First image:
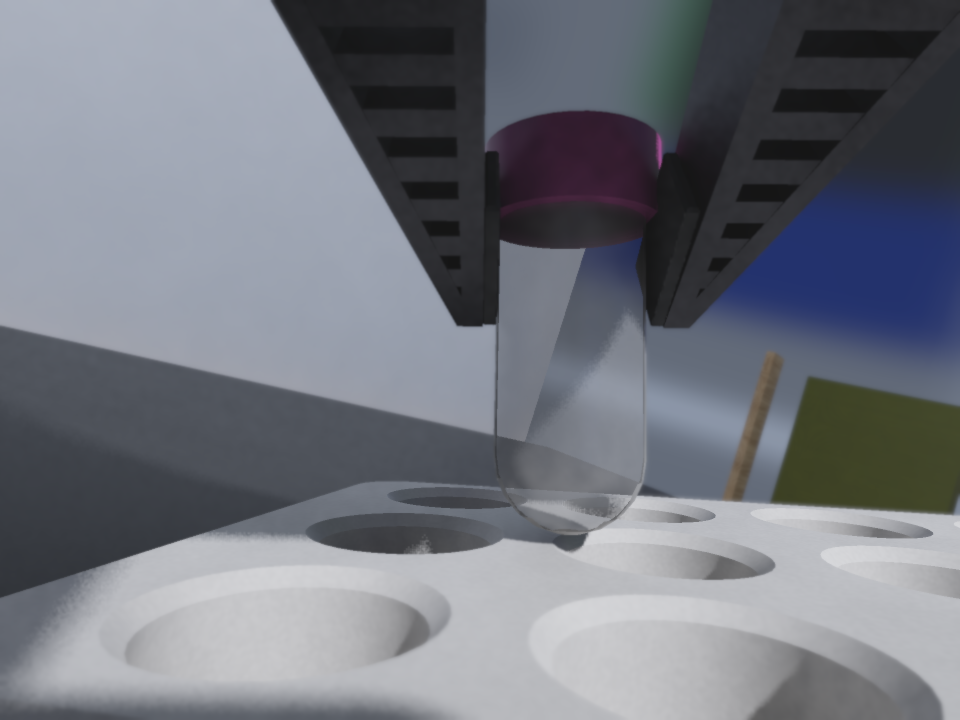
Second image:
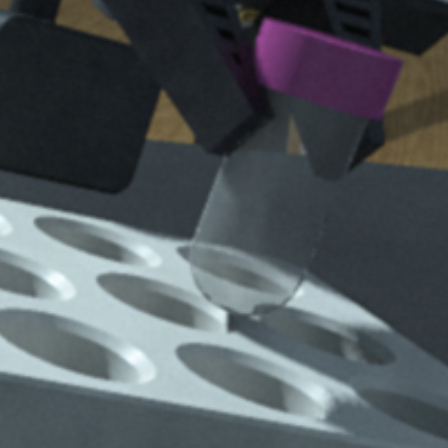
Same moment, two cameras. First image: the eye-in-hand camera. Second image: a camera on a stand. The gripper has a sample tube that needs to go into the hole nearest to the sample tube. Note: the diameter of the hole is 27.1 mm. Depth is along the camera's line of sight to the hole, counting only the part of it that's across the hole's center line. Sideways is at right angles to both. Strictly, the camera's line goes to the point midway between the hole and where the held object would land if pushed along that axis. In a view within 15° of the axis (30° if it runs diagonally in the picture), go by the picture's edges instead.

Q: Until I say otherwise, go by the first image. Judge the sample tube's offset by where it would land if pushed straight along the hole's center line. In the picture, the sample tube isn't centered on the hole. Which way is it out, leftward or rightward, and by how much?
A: Leftward, 13.4 mm
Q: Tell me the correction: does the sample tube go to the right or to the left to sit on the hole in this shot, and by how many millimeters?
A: To the right, 13.4 millimeters
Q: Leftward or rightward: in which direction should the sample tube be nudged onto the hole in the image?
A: Rightward
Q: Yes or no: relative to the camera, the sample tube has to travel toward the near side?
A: Yes
